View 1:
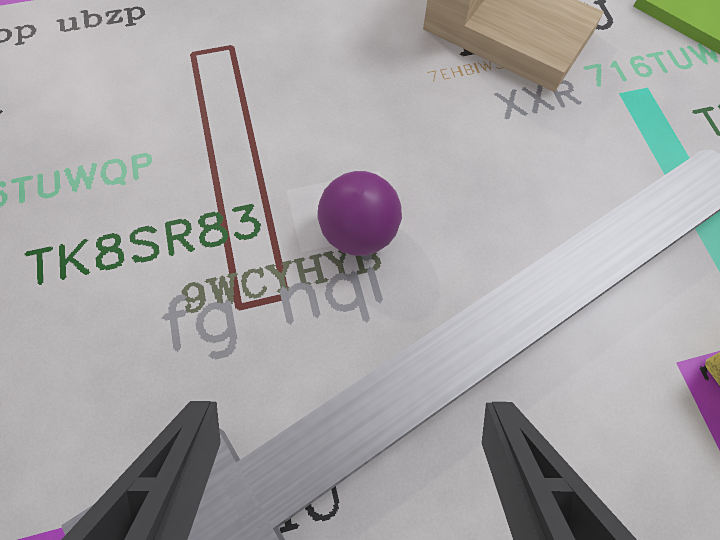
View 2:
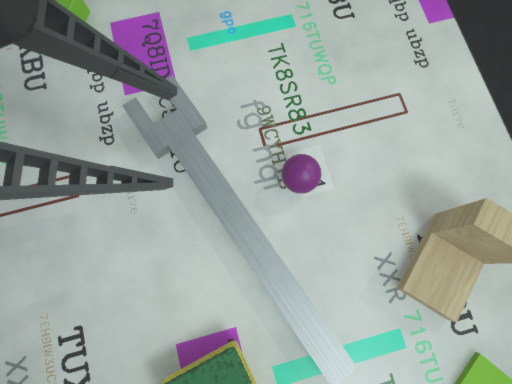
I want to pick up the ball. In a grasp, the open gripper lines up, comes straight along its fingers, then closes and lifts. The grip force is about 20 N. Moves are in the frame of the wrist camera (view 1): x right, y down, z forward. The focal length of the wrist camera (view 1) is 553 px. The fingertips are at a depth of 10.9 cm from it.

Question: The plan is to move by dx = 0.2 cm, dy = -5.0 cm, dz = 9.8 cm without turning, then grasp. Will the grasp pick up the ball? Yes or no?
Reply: Yes
